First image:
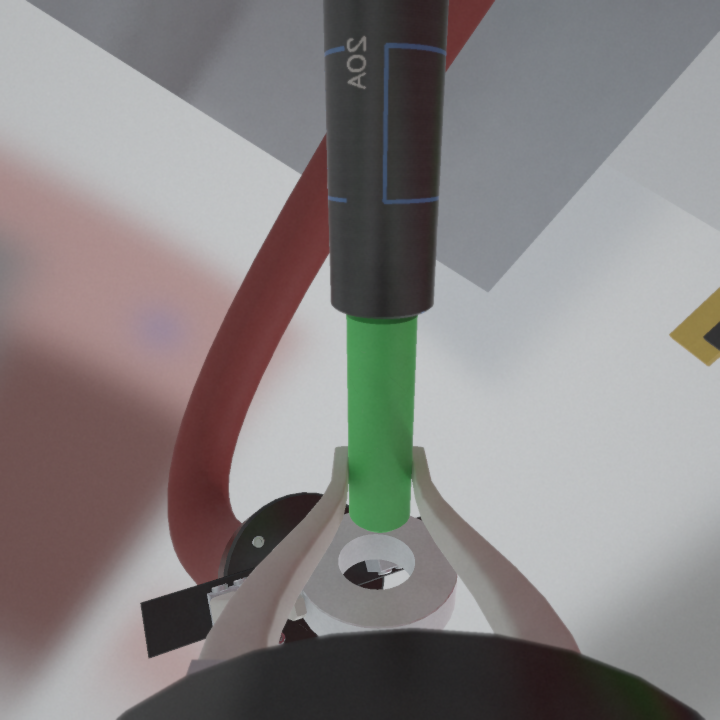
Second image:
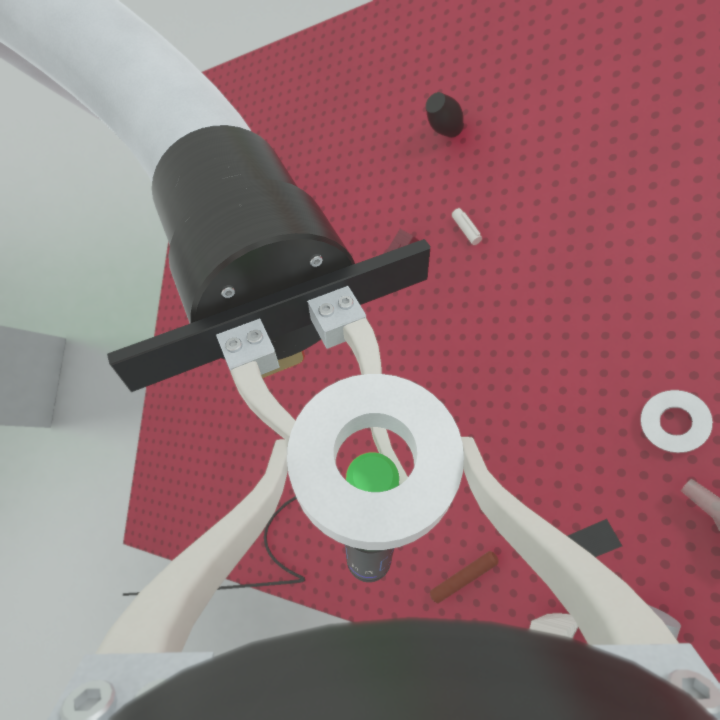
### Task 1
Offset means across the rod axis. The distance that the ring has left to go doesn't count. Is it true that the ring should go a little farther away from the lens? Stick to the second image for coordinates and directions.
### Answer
Yes
